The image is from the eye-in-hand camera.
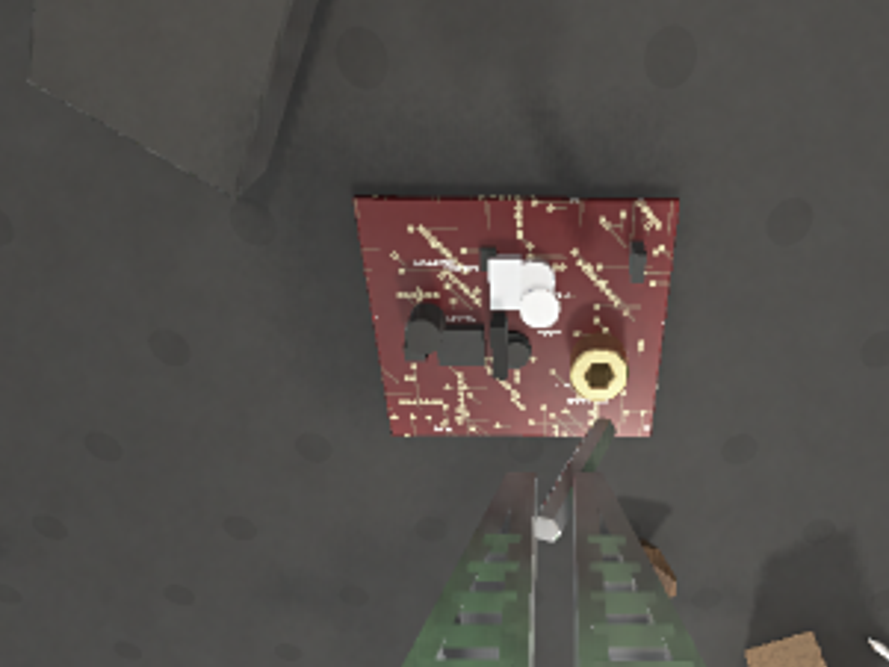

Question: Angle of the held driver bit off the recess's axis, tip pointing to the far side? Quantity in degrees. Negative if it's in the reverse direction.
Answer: 3

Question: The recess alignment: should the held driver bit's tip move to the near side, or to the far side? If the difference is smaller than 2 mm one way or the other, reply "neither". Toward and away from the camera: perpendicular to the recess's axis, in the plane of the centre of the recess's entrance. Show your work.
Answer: Tip at x=604, y=427, recess at x=599, y=376
Gap along the axis ≈ 18.0 mm
Pushed straight in, it lands at x=599, y=377
Its miss has a component of 1.3 px to the far side
Scale that way ≈ 4.66 px/mm
Offset = 1.3 / 4.66 = 0.3 mm
Answer: neither

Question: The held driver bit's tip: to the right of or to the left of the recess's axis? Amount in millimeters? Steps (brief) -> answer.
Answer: Tip at x=604, y=427, recess at x=599, y=376
Gap along the axis ≈ 18.0 mm
Pushed straight in, it lands at x=599, y=377
Its miss has a component of 0.0 px right
Scale that way ≈ 5.16 px/mm
Offset = 0.0 / 5.16 = 0.0 mm
Answer: 0.0 mm

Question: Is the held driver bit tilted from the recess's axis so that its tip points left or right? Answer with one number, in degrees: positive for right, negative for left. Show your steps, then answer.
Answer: Tip at x=604, y=427
30 mm back along its center line: x=545, y=528
If it were straight, that would be at x=613, y=538
The difference has a component of 66.8 px left
At about 6.75 px/mm, that's 66.8 / 6.75 = 9.9 mm
Its rear end leans asin(9.9 / 30) = 19° that way, so its tip points right
Answer: 19

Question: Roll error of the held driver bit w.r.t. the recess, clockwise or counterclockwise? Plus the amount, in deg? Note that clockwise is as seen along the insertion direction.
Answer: Can't tell exactly from this view: somewhere between 4° clockwise and 26° counterclockwise. A closer look or another angle would help.

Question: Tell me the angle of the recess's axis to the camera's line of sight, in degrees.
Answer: 29°

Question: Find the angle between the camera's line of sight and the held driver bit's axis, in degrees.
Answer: 34°

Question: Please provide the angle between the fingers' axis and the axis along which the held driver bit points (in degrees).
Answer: 21°
